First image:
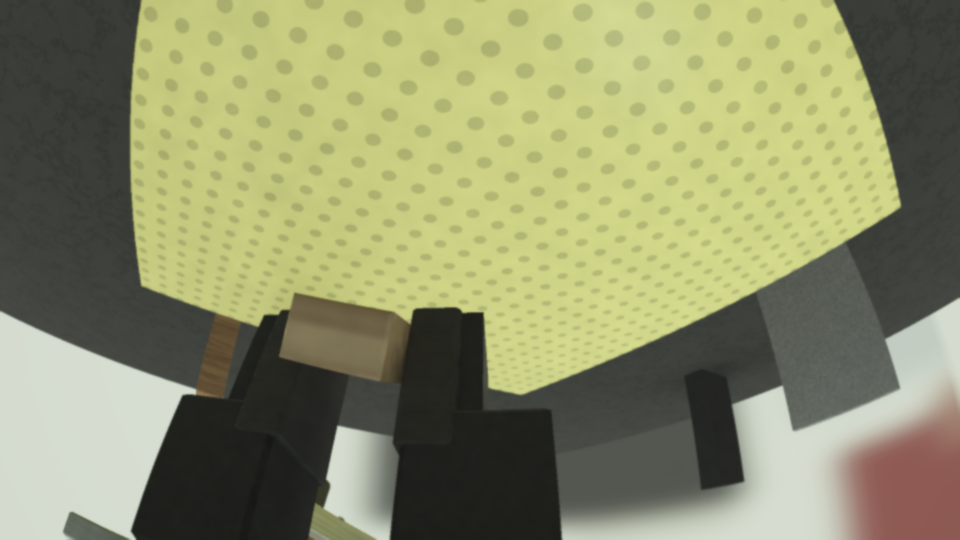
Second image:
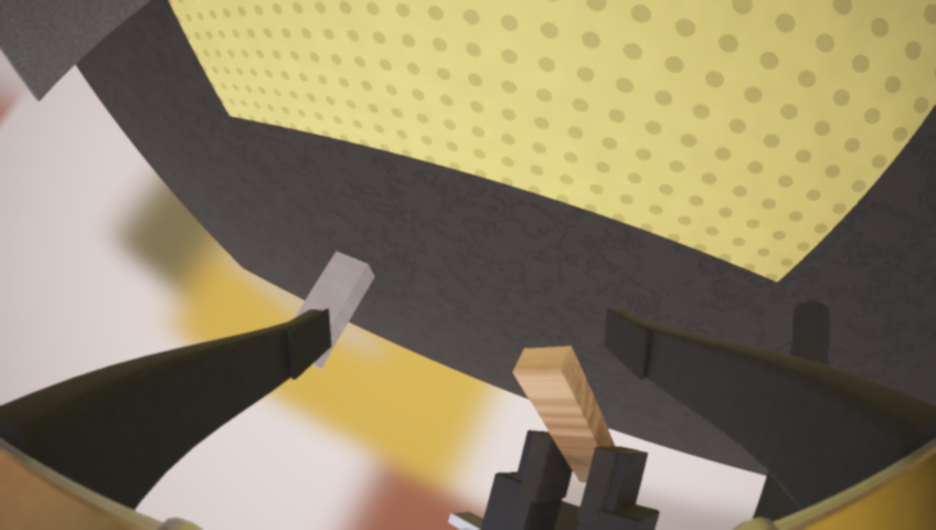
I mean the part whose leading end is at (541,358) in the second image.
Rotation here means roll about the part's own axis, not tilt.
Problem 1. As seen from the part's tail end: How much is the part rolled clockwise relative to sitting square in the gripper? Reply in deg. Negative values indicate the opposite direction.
+11
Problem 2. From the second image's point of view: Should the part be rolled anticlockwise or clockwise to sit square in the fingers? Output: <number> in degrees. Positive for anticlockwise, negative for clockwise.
-11
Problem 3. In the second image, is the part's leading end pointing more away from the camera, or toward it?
toward
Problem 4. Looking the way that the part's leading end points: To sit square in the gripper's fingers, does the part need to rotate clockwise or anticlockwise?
anticlockwise
